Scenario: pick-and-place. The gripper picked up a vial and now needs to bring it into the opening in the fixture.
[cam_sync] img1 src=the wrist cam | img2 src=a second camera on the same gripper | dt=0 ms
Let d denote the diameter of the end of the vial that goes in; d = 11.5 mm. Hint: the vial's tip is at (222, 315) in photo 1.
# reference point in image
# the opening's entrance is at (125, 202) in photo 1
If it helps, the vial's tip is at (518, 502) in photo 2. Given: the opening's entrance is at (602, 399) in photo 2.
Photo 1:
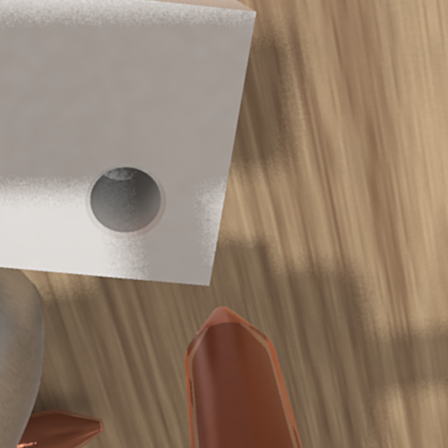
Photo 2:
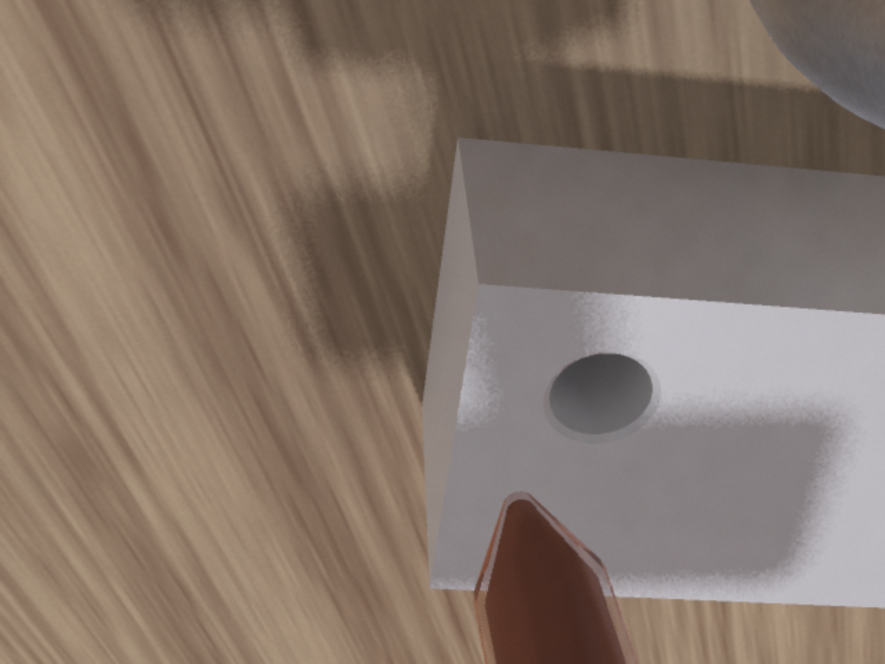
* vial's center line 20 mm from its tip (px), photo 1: (240, 416)
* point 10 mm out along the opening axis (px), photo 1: (128, 228)
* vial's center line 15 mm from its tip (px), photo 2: (553, 636)
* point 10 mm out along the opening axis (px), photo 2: (618, 457)
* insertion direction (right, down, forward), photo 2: [-0.04, -0.57, 0.82]
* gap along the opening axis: 23.4 mm
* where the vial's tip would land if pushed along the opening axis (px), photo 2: (495, 353)
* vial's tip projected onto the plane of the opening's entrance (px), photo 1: (199, 239)
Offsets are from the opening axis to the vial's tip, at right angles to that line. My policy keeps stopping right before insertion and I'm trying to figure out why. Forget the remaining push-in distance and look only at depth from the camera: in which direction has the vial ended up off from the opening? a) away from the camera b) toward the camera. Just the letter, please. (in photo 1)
a
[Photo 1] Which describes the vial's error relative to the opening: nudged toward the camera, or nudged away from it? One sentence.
It's nudged away from the camera.
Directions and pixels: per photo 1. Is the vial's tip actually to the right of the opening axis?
yes
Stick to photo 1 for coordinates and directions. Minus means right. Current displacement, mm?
-11.0 mm
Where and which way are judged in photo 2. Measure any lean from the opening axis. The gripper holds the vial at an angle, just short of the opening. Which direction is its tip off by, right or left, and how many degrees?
Left, 4 degrees
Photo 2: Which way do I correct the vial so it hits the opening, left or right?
right
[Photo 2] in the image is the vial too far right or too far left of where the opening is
too far left
